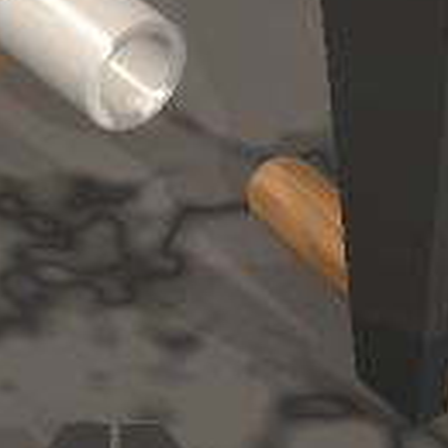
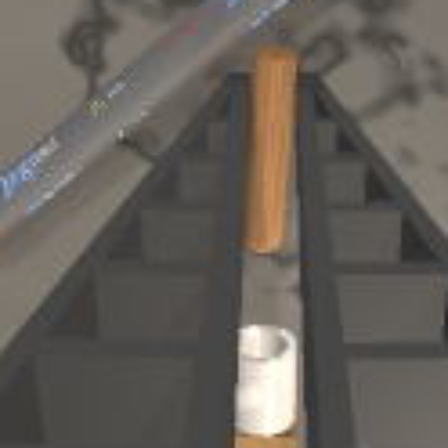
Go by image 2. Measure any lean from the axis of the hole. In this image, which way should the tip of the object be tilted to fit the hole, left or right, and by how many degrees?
Right, 3 degrees
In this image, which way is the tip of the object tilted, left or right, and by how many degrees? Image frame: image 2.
Left, 3 degrees
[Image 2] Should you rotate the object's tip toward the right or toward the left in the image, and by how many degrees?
Toward the right, 3°
